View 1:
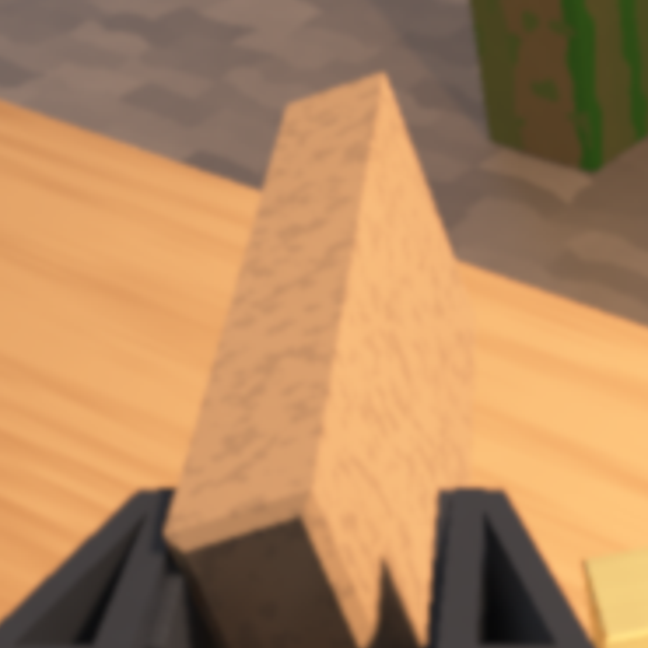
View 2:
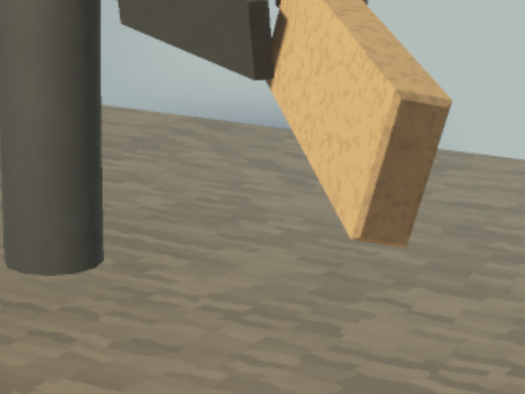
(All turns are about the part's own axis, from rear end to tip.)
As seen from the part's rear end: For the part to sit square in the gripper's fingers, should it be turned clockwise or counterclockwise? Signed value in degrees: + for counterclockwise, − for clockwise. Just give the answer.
-18.5
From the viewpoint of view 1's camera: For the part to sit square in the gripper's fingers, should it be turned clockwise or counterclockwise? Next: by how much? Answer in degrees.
18.5° clockwise
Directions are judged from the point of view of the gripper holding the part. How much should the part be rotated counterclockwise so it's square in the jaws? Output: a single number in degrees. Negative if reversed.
-18.5
